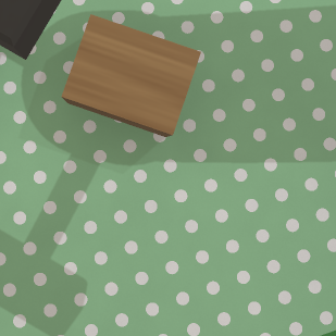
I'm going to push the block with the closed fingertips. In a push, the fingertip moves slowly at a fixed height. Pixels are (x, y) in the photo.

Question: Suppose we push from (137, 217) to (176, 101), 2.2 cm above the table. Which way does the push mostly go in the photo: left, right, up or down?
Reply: up

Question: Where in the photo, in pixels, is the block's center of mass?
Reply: (130, 79)

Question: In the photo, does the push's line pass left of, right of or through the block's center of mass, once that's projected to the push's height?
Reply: Right of it

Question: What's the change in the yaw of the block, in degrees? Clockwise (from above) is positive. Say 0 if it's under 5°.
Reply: -29
